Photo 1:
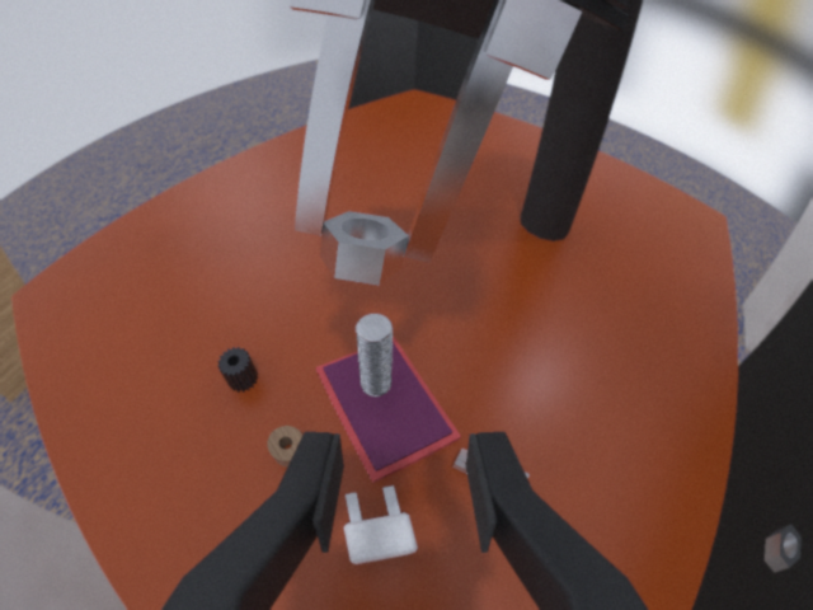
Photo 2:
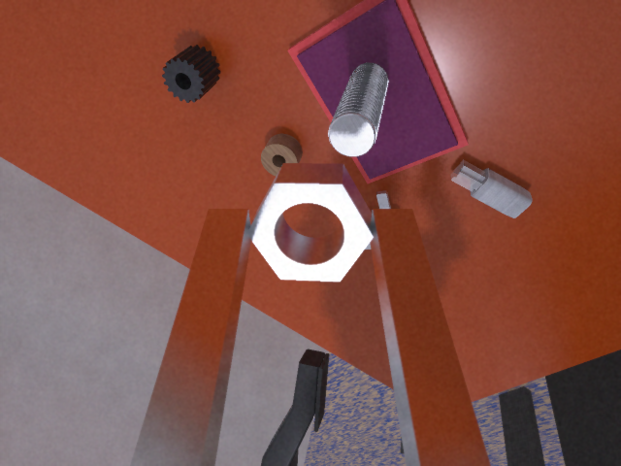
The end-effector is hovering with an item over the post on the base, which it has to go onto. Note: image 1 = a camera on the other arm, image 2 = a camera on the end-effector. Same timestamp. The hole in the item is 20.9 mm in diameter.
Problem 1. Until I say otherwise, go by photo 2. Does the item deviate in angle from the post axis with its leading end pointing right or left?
Left

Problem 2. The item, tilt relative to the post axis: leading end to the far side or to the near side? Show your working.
Leading end at (313, 209)
10 mm back along its center line: (311, 224)
If it were straight, that would be at (306, 229)
The difference has a component of 5.6 px to the near side
At about 2.42 px/mm, that's 5.6 / 2.42 = 2.3 mm
Its back end leans asin(2.3 / 10) = 13° that way, so its leading end points to the far side
Answer: Far side

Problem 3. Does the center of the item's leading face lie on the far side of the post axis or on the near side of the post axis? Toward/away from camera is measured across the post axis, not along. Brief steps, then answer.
Photo 2: leading end at (313, 209), post at (351, 136)
Photo 1: leading end at (360, 262), post at (374, 326)
Let g be the gap along the axis, d the offset away from photo 2's camera, and s the offset to the right in photo 2
s ≈ -4.5 mm
In photo 2 it looks 25.7 mm out along the axis: 0.47 g + 0.88 d + 0.02 s = 25.7
In photo 1 it looks 28.3 mm out along the axis: 0.63 g - 0.72 d - 0.29 s = 28.3
Solving: g = 47.4 mm, d = 4.0 mm
Answer: Far side
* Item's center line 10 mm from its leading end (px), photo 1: (363, 243)
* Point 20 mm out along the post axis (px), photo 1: (373, 301)
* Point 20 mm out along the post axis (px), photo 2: (343, 161)
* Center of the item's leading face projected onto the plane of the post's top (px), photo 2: (338, 141)
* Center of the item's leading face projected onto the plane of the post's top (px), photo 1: (363, 329)

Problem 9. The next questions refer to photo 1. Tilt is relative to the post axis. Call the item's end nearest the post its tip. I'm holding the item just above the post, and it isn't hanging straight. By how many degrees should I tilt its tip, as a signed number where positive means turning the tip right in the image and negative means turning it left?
9°

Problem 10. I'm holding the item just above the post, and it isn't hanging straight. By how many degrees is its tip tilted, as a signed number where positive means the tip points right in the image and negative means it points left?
-9°
